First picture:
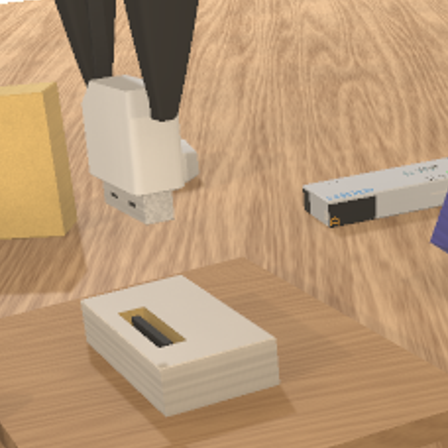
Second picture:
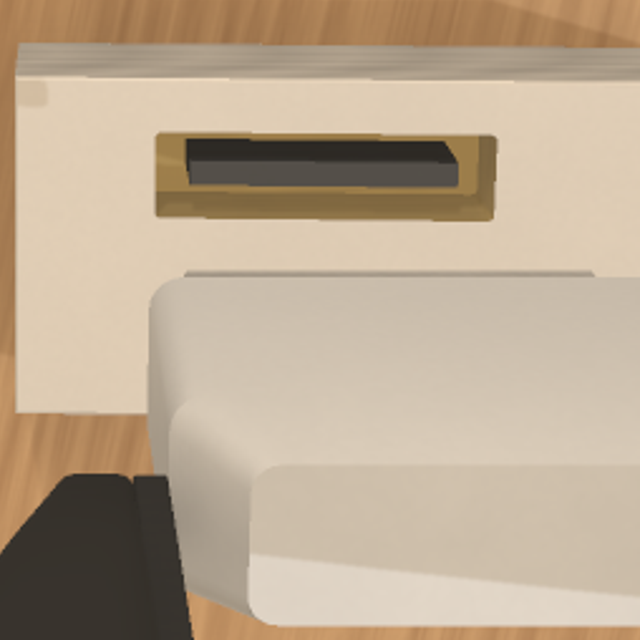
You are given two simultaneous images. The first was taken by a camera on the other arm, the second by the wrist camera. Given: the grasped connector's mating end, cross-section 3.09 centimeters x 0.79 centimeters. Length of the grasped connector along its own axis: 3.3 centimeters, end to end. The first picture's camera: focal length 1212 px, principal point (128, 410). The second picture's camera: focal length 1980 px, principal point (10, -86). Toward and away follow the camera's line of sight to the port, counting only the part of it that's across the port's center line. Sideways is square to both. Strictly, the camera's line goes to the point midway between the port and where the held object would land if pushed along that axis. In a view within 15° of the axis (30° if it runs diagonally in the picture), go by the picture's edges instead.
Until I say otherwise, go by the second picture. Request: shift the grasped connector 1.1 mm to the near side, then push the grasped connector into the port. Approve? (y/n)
No. Swing the grasped connector's tail end 2.7° to the near side, pivoting on its leading end. Then make that move, and slide it straight in.
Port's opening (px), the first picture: (151, 326)
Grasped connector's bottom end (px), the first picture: (138, 211)
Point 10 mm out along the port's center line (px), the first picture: (146, 292)
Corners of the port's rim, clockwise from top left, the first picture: (117, 313), (143, 306), (187, 340), (158, 348)
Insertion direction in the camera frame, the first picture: [0.13, 0.90, 0.43]
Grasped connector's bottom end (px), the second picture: (386, 318)
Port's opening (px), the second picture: (324, 176)
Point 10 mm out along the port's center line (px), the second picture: (339, 211)
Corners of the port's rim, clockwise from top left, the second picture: (155, 131), (497, 135), (493, 221), (154, 218)
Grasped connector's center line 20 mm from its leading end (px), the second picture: (442, 441)
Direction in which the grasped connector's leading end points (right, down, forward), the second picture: [0.00, -0.21, 0.98]
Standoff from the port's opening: 32.5 mm
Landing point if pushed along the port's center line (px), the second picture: (332, 186)
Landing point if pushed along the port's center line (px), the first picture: (153, 324)
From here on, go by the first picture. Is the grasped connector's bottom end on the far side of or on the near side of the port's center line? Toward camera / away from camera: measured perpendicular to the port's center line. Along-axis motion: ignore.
Far side
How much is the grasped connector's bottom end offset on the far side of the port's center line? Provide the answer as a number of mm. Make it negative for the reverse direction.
1.0
